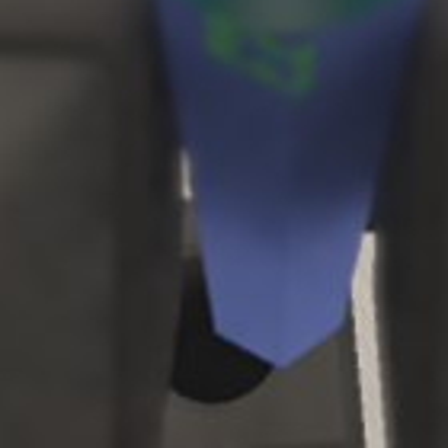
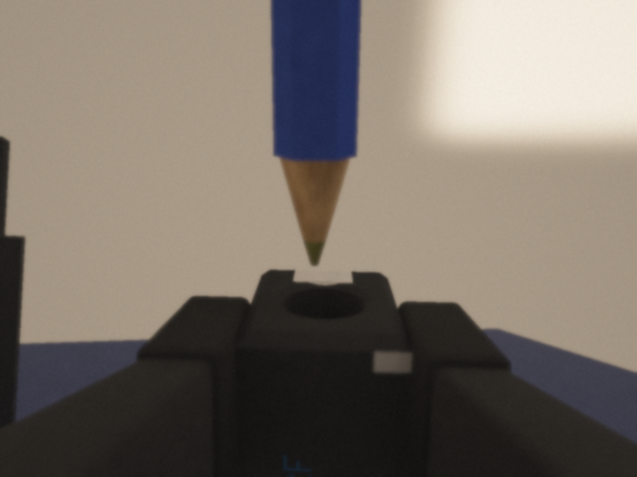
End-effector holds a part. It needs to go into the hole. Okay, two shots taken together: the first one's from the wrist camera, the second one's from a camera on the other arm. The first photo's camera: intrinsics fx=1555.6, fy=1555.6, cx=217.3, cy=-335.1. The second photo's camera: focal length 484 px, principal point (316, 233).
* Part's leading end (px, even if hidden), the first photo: (276, 323)
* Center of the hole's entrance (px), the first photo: (212, 324)
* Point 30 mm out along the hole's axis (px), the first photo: (198, 245)
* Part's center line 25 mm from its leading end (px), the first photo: (277, 259)
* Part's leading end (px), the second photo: (314, 264)
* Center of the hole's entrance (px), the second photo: (324, 298)
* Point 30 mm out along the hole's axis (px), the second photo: (329, 83)
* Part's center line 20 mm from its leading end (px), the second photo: (315, 108)
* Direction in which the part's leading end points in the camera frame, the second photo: [-0.01, 0.96, 0.28]
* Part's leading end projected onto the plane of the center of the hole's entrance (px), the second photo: (313, 313)
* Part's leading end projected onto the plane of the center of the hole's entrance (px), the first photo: (275, 338)

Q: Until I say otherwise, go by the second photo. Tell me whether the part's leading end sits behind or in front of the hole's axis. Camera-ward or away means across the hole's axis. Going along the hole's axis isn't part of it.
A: In front

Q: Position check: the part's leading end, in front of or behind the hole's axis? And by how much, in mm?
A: 5.2 mm in front

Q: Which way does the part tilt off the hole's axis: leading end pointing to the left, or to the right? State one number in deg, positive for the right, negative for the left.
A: 0.6

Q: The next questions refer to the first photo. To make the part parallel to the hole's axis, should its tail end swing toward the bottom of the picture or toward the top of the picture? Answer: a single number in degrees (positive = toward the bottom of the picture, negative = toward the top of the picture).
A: -0.6

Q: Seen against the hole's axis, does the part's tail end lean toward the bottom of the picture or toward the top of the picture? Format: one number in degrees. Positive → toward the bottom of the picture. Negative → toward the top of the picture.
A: 0.6
